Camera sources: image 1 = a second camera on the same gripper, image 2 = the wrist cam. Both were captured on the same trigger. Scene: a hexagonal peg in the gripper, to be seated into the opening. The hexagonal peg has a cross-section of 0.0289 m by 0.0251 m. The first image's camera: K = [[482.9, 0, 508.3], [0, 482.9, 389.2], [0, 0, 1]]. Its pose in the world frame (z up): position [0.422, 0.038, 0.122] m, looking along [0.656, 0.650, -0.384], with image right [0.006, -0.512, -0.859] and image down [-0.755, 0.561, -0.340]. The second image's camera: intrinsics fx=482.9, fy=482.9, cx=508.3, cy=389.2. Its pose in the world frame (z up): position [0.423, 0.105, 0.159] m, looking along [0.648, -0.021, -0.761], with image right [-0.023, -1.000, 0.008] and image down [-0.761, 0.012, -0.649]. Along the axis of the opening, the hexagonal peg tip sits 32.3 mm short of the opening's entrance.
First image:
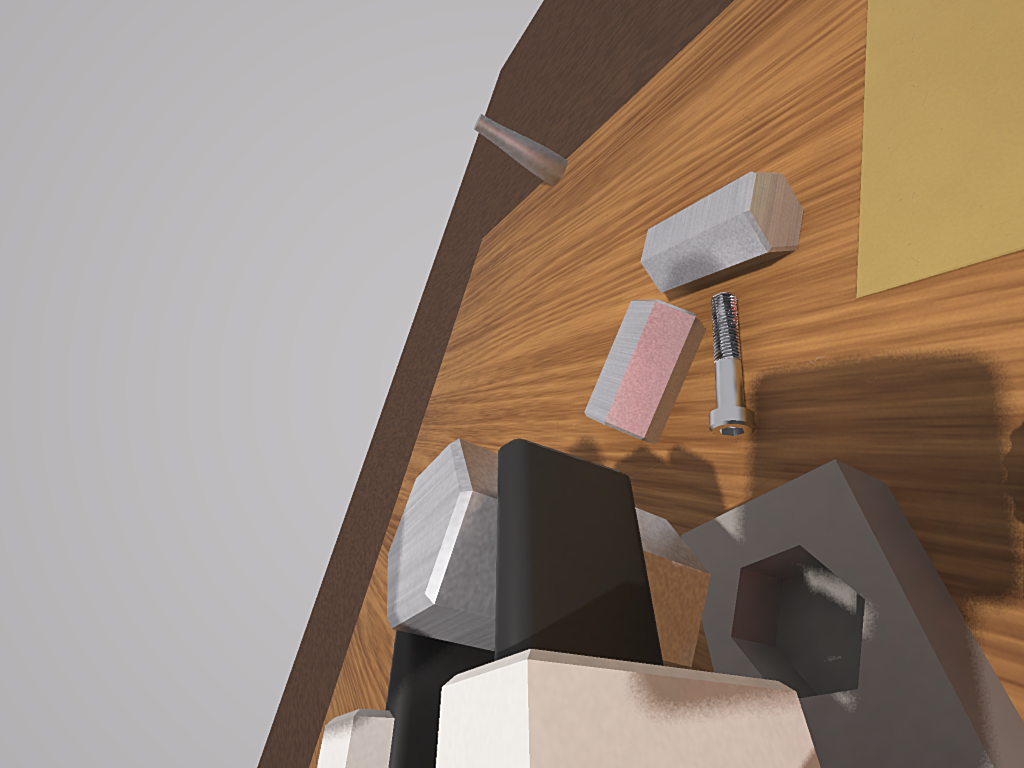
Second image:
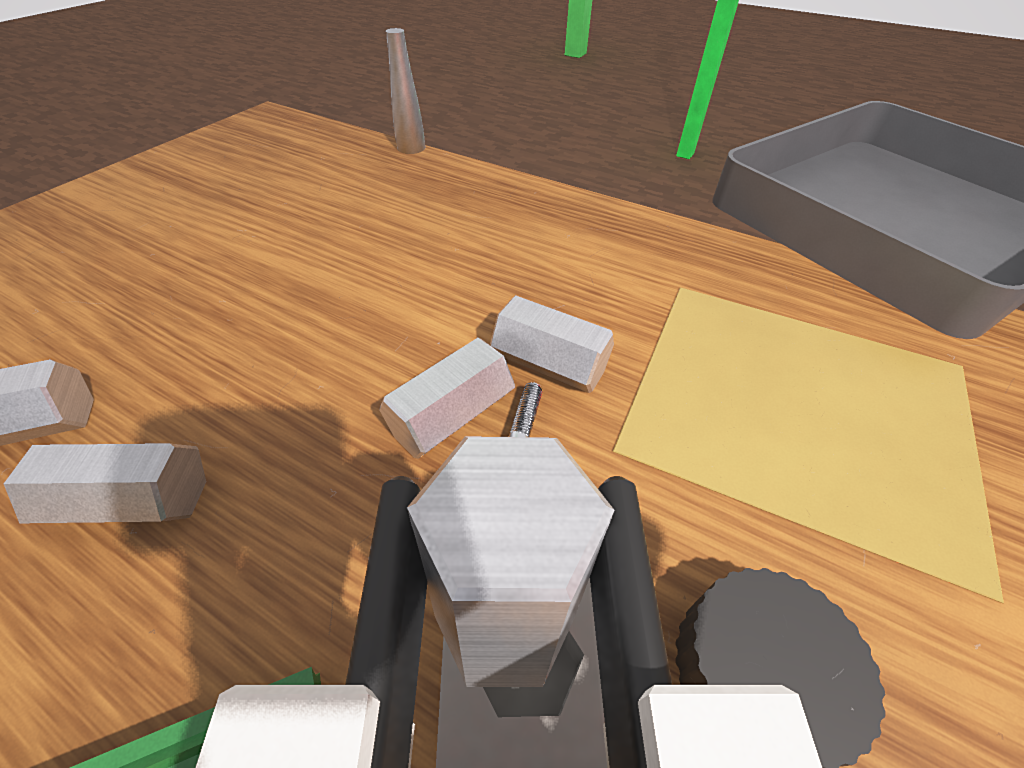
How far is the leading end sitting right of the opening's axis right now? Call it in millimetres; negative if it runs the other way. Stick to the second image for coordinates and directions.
-5.7
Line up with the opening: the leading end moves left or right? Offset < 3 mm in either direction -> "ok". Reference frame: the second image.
right
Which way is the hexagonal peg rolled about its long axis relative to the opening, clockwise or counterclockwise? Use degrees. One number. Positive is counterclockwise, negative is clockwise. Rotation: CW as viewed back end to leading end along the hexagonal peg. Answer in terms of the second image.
-1
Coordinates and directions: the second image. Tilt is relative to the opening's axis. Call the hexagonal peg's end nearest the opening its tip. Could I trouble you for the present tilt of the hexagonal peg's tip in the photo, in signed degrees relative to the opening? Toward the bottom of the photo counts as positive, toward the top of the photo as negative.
+3°
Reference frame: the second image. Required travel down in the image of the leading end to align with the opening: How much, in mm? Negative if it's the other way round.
+0.3
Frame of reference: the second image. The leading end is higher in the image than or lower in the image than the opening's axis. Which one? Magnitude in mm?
0.3 mm higher
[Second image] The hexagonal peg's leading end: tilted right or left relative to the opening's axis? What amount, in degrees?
1° left
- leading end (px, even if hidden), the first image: (652,598)
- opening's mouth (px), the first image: (791,620)
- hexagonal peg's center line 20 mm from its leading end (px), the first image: (565,571)
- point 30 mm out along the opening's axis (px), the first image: (684,593)
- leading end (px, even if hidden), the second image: (504,619)
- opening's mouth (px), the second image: (526,656)
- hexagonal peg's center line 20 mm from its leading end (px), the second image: (507,581)
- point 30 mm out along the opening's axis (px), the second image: (531,623)
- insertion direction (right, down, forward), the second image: [-0.01, 0.65, 0.76]
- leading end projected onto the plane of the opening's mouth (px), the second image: (504,654)
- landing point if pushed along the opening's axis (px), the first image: (766,624)
